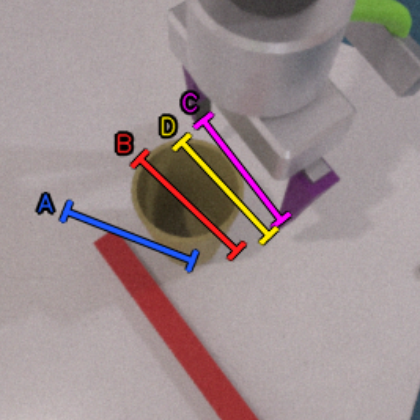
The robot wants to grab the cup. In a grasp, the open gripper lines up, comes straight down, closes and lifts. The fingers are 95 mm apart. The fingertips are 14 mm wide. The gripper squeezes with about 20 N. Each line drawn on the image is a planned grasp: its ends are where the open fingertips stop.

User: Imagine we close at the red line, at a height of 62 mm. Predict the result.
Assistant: It's held firmly, and lifts cleanly.
